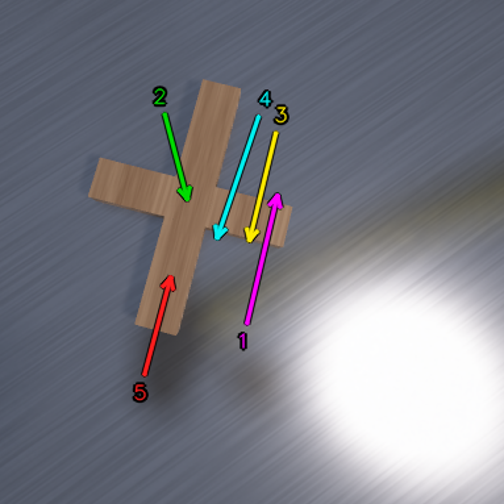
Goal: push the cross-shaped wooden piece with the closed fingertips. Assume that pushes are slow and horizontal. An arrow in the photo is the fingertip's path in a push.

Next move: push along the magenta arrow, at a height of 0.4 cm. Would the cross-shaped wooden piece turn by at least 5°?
Yes.
